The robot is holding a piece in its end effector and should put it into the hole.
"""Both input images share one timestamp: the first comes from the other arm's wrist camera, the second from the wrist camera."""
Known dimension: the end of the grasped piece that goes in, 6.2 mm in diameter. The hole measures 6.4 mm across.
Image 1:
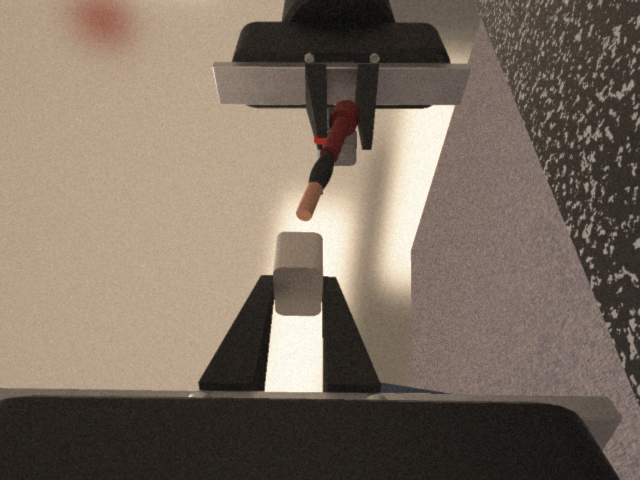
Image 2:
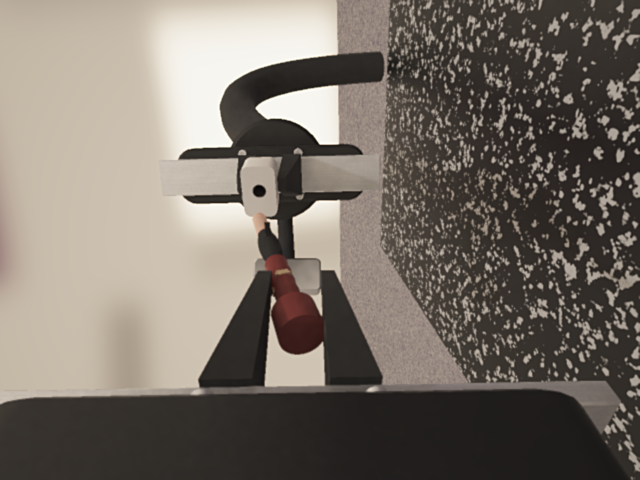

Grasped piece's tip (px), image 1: (303, 215)
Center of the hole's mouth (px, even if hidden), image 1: (300, 258)
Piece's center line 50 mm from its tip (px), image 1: (334, 143)
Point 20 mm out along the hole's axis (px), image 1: (301, 221)
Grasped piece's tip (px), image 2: (259, 218)
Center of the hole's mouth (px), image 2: (259, 191)
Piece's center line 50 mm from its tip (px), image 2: (281, 278)
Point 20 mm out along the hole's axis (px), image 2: (254, 207)
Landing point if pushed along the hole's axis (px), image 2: (262, 206)
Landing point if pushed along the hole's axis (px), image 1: (302, 242)
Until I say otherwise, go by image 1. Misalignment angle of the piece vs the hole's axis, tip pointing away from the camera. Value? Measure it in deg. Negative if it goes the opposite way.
1.9
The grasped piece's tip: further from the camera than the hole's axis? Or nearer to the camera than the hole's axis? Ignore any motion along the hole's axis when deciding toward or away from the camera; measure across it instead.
Nearer
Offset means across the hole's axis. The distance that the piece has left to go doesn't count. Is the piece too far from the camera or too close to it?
Too close to the camera, by 7.7 mm.
